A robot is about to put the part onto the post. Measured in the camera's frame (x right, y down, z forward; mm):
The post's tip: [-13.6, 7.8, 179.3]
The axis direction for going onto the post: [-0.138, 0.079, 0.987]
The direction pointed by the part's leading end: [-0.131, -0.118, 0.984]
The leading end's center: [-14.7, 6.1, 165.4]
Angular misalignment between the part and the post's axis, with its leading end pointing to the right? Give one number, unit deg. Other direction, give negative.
0
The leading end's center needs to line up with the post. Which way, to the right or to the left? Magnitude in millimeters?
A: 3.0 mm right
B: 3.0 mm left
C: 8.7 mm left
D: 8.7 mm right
A
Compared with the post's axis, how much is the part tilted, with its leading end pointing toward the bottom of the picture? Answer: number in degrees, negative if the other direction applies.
-11
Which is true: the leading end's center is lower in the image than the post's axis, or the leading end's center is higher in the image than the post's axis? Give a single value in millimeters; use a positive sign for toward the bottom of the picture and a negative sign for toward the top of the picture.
-0.6
